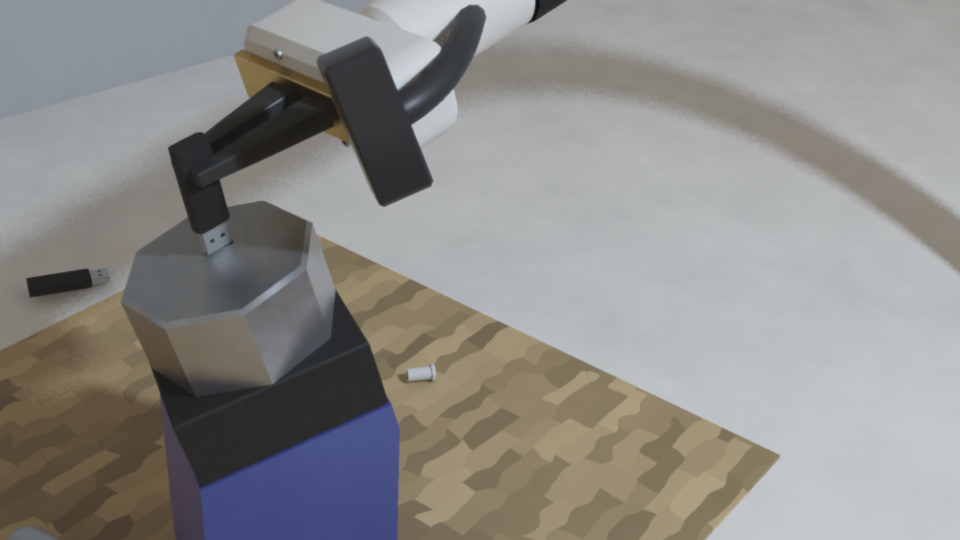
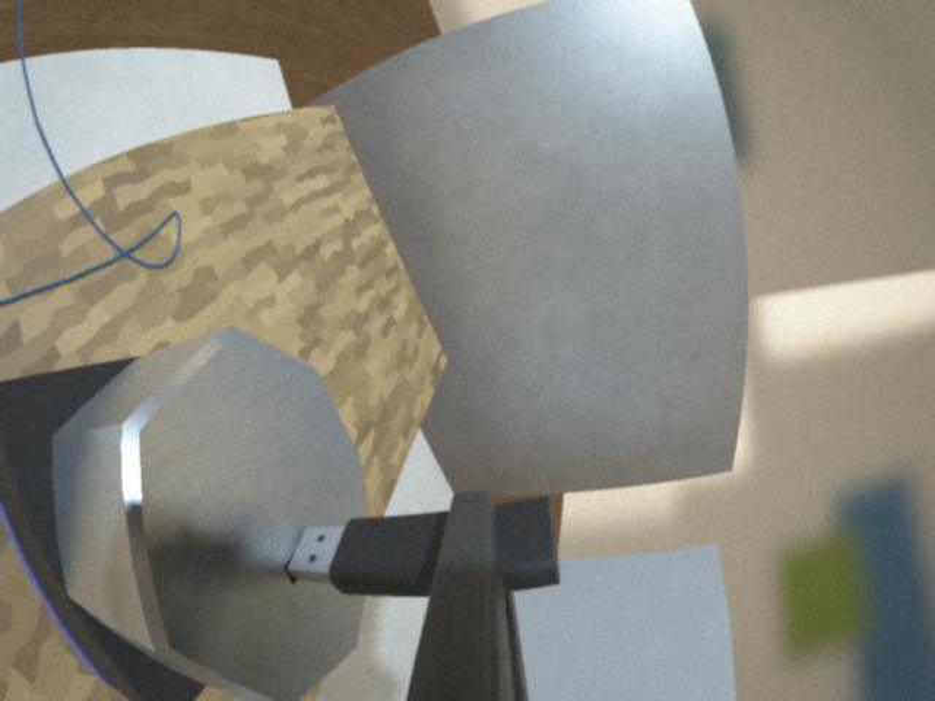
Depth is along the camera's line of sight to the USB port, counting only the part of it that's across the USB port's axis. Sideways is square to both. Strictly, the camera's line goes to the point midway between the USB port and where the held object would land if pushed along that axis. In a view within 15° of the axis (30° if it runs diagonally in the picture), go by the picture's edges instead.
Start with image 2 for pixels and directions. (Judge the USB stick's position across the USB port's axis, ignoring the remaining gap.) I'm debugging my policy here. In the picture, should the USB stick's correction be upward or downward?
Downward
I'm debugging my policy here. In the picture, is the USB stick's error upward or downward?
Upward
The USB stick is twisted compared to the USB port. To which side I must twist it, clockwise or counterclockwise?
Clockwise
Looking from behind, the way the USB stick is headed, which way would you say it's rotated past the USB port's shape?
Counterclockwise.
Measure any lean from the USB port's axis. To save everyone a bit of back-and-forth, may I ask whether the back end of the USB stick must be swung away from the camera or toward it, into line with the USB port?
Away
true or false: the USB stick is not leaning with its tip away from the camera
false
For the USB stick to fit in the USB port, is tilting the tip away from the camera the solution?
No
